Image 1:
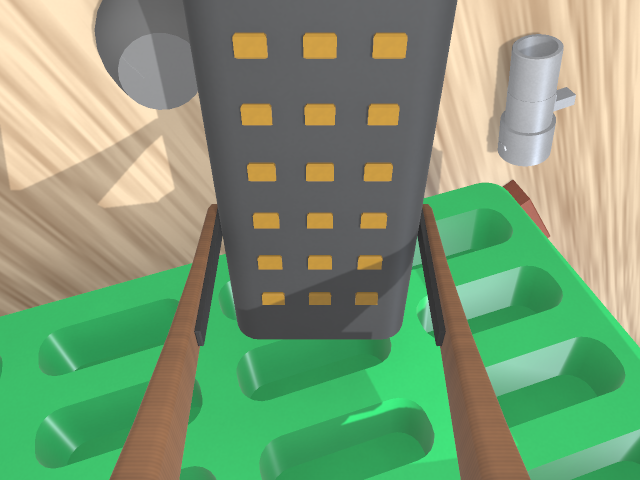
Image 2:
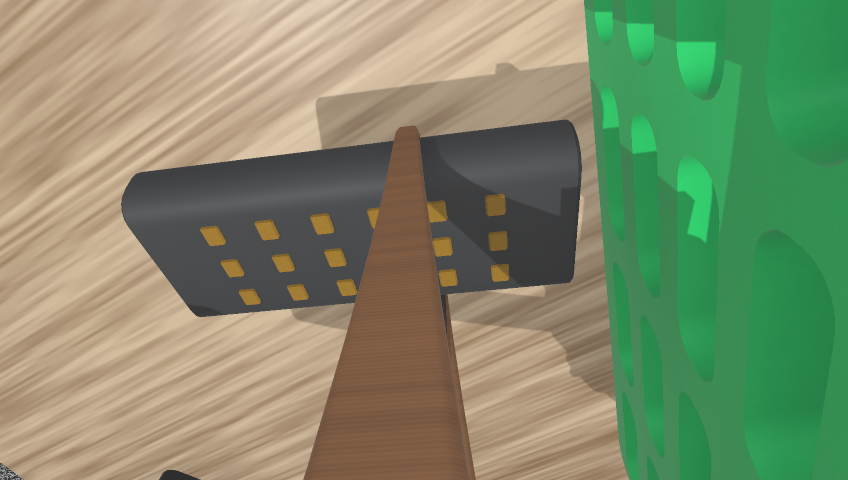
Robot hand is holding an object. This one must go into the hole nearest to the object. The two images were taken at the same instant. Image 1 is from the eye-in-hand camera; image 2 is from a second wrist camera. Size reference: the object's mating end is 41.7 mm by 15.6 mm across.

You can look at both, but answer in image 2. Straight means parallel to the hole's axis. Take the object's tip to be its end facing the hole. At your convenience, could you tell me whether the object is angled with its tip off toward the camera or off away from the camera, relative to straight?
Away
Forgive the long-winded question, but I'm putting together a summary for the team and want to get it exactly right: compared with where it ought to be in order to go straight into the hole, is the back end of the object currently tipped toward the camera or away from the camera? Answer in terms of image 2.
Toward
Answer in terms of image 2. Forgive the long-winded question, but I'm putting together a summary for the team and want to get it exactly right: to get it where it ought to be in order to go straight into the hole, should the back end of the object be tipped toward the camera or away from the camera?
Away
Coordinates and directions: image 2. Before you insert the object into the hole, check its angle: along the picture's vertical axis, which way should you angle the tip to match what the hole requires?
Up
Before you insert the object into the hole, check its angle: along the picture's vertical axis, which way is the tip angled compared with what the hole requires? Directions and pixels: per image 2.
Down
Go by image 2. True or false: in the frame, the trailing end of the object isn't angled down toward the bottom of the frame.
True
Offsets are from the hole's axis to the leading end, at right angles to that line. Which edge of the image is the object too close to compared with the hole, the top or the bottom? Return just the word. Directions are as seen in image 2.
top
